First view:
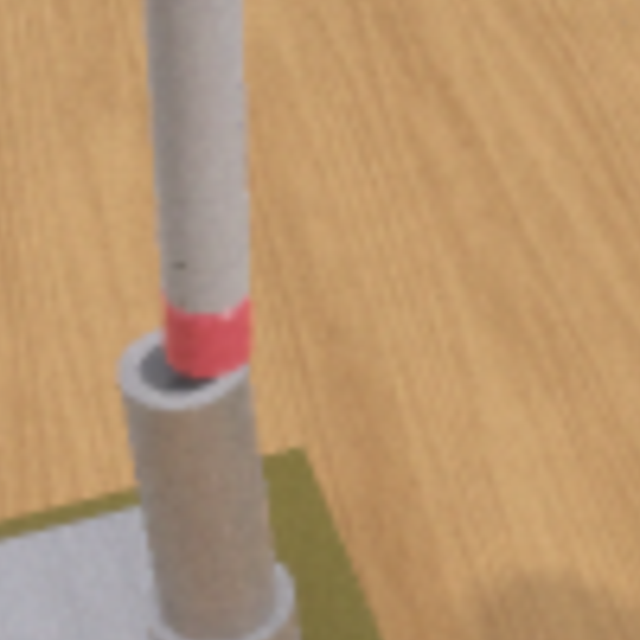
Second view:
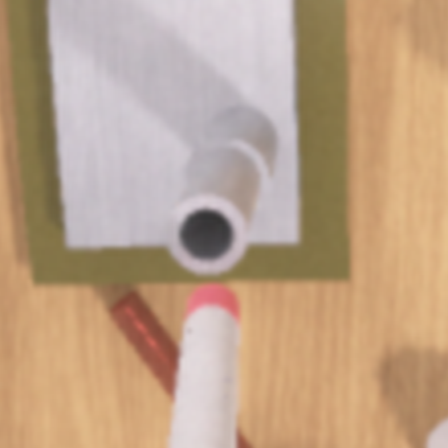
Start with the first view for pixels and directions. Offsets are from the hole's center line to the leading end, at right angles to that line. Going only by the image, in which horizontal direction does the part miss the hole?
Rightward
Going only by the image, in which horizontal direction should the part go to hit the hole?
Leftward
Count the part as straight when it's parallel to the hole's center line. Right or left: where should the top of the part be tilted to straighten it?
left
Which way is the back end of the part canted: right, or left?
It's canted right.
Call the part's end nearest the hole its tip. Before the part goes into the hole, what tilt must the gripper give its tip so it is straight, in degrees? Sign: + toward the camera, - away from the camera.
+4°
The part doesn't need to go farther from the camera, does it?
Yes, it does.
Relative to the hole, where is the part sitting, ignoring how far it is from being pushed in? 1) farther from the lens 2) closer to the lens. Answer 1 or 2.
2
